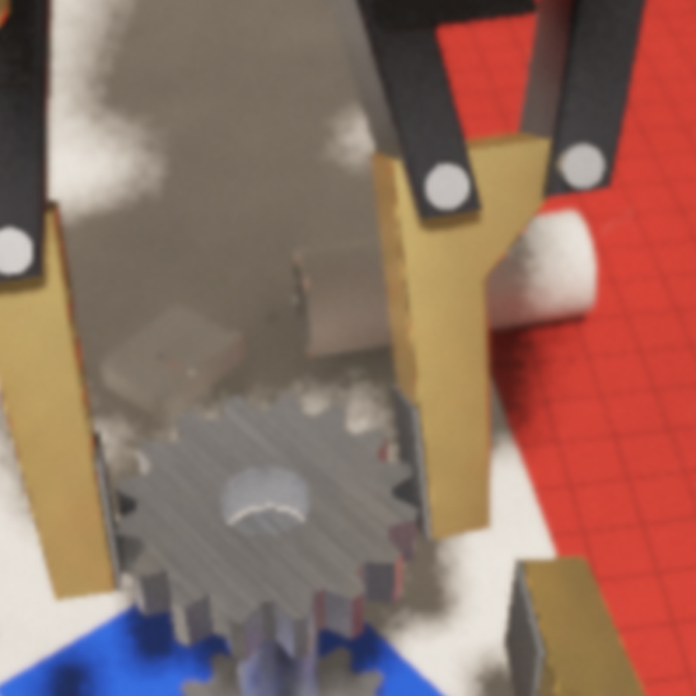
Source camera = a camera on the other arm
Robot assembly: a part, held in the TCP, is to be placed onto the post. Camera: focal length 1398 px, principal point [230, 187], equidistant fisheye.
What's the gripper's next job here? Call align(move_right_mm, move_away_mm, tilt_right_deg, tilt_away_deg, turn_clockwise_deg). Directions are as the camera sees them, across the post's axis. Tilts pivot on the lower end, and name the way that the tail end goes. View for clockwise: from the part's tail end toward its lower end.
align(0.0, 0.0, 0, 0, 0)
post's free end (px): [267, 540]
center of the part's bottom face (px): [267, 540]
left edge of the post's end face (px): [223, 544]
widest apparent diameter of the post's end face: 88 px
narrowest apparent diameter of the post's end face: 67 px
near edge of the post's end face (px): [270, 575]
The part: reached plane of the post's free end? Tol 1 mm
yes
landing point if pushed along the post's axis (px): [267, 541]
